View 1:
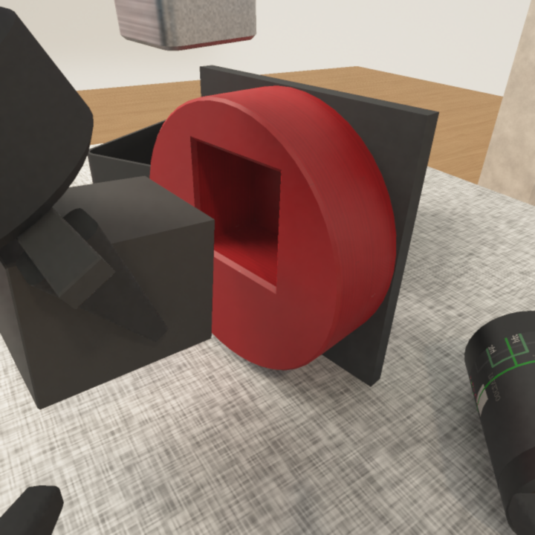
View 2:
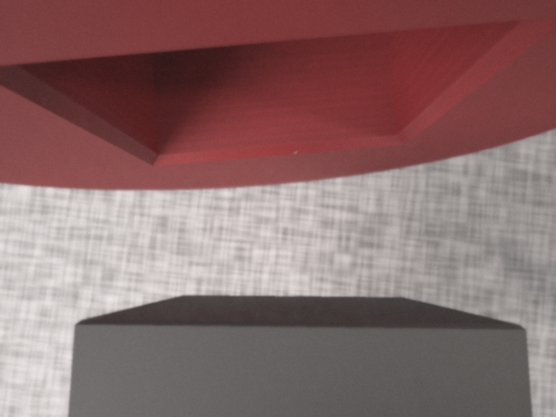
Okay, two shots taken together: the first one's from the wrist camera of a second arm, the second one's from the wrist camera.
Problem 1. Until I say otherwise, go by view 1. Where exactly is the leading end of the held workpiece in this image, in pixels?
[178, 255]
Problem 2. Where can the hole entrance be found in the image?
[232, 214]
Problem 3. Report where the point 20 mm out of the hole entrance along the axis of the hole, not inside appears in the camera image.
[197, 227]
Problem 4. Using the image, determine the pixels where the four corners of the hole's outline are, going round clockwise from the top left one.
[192, 141], [277, 173], [273, 288], [199, 244]
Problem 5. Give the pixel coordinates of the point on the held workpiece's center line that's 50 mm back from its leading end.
[55, 288]
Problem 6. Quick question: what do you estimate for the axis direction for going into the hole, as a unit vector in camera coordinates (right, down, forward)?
[0.71, -0.36, 0.60]
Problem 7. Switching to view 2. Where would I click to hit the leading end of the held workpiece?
[294, 304]
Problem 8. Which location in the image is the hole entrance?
[274, 122]
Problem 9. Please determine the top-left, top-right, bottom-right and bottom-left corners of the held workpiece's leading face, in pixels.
[81, 319], [184, 294], [402, 296], [518, 324]
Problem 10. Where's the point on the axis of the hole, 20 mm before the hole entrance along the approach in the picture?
[284, 244]
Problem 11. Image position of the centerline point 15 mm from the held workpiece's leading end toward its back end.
[294, 392]
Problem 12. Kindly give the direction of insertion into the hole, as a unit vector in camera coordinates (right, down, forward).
[-0.08, -0.99, 0.07]
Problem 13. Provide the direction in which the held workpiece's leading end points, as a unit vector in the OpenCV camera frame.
[0.01, -0.99, 0.14]
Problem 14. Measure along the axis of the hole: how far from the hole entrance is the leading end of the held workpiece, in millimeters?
31.0 mm
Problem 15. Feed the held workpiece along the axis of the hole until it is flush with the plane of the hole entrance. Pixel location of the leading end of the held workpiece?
[280, 134]
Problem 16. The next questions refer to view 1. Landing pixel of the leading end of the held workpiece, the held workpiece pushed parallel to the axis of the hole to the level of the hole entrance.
[234, 232]
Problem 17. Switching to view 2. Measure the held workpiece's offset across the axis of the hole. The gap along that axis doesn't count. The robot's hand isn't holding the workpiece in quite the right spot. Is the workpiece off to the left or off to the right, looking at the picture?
It's off to the right.
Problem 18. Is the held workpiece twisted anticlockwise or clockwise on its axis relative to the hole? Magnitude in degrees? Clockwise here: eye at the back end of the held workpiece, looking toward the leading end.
0.0°
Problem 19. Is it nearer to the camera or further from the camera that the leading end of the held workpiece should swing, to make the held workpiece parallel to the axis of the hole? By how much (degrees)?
nearer, 4.4°
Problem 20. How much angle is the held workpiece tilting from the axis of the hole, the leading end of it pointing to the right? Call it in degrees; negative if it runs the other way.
5.0
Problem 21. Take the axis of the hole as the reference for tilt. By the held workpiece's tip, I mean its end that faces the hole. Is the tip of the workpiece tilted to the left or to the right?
The tip is tilted to the right.
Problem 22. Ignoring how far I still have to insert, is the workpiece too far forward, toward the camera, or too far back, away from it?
It's too far back.
